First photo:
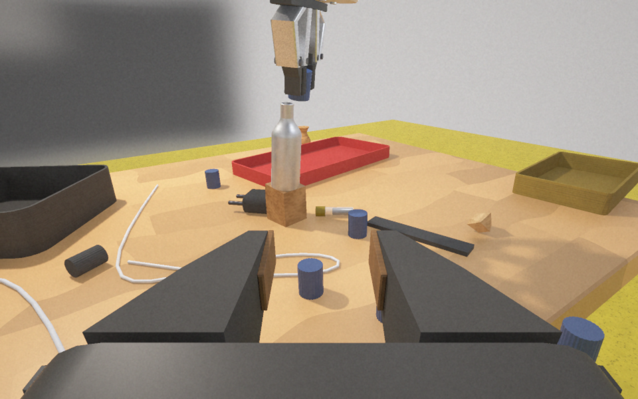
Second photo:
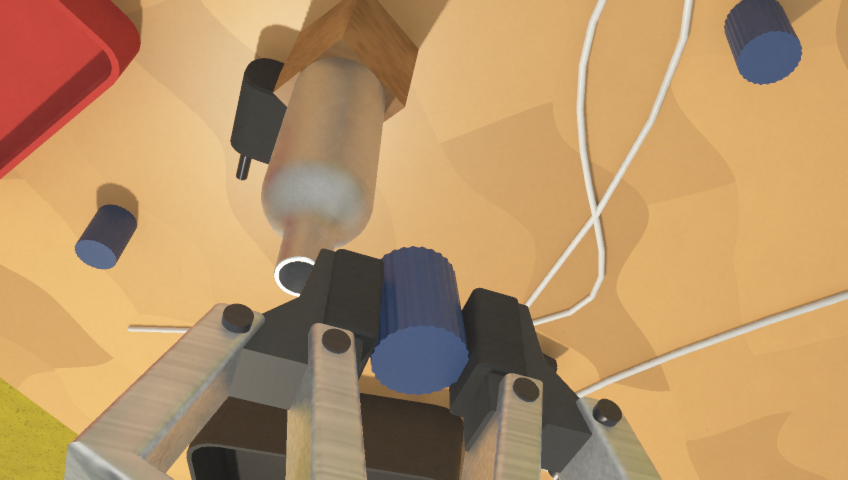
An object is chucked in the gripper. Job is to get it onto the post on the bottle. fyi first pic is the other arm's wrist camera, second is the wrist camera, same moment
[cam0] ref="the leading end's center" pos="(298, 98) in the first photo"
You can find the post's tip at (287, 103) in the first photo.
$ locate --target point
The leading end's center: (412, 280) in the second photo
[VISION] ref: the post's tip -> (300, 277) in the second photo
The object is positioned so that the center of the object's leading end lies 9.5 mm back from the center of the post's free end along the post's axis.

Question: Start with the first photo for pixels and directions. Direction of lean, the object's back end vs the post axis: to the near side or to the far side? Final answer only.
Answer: near side

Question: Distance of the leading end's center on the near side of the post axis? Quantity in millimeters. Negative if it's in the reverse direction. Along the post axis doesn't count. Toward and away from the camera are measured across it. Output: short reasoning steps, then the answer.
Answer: The first photo: leading end at (298, 98), post at (287, 103)
The second photo: leading end at (412, 280), post at (300, 277)
Let g be the gap along the axis, d the offset away from the first photo's camera, and s the offset to the right in the first photo
s ≈ 9.3 mm
In the first photo it looks 4.4 mm out along the axis: 0.98 g + 0.21 d = 4.4
In the second photo it looks 21.1 mm across the axis (right is positive): -0.98 d - 0.21 s = 21.1
Solving: g = 9.5 mm, d = -23.5 mm
So: 23.5

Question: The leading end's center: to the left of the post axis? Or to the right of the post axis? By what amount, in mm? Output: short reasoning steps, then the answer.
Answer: Leading end at (298, 98), post at (287, 103)
Gap along the axis ≈ 9.5 mm
Pushed straight on, it lands at (298, 110)
Its miss has a component of 11.2 px right
Scale that way ≈ 1.2 px/mm
Offset = 11.2 / 1.2 = 9.3 mm
So: right, 9.3 mm
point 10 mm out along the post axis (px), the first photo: (287, 91)
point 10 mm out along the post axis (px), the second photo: (293, 311)
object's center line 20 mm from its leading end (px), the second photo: (419, 354)
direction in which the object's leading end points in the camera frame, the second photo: [-0.08, -0.60, 0.80]
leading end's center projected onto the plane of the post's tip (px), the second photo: (413, 249)

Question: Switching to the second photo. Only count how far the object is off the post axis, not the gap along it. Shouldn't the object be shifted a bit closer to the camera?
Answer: No
